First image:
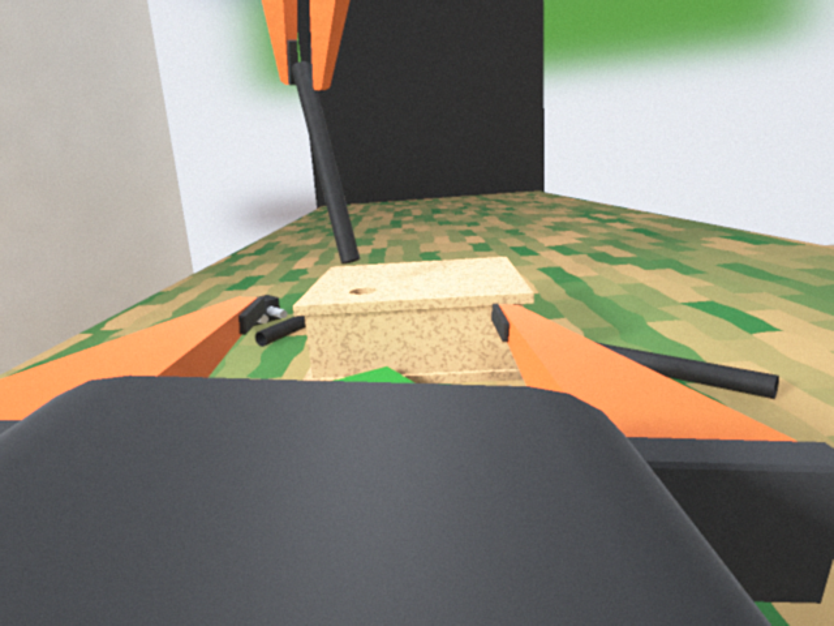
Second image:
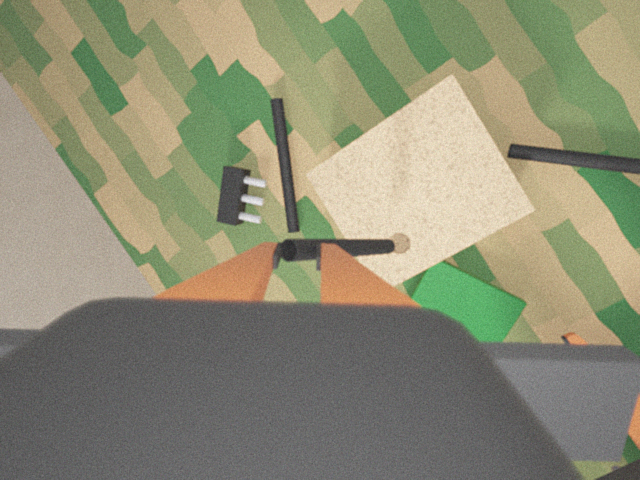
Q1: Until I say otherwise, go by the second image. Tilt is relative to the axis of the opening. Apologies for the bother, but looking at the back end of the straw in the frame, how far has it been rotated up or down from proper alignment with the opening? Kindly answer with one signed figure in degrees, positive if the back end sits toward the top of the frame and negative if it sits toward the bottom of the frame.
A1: +8°
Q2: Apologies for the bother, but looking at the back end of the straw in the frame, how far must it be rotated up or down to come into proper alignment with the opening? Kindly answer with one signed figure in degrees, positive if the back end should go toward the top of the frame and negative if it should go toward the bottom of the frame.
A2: -8°
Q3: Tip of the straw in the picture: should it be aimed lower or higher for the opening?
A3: higher
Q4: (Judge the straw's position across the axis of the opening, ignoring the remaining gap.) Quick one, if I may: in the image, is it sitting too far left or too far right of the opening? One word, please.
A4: left
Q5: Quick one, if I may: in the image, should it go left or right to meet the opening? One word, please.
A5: right
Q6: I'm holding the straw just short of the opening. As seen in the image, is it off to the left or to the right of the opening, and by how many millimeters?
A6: To the left, 5 mm
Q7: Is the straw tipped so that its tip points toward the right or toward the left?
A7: Its tip points toward the right.
